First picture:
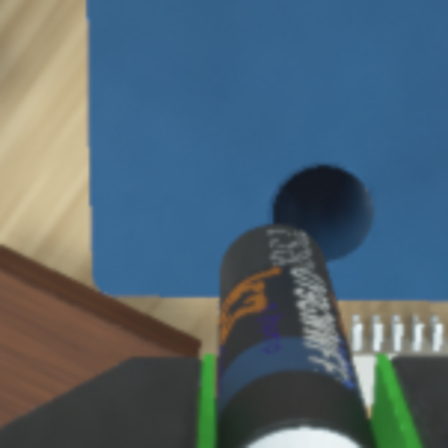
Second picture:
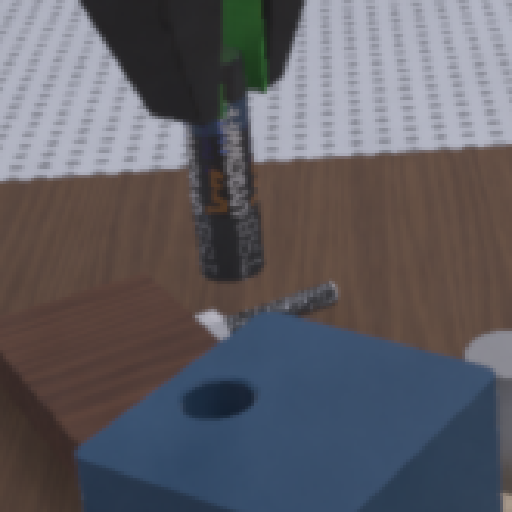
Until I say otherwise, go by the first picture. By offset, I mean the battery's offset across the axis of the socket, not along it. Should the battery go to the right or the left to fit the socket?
It should go to the right.
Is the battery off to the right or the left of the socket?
It's off to the left.
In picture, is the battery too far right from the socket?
No
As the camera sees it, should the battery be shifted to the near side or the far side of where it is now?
the far side
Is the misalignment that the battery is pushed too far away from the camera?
No
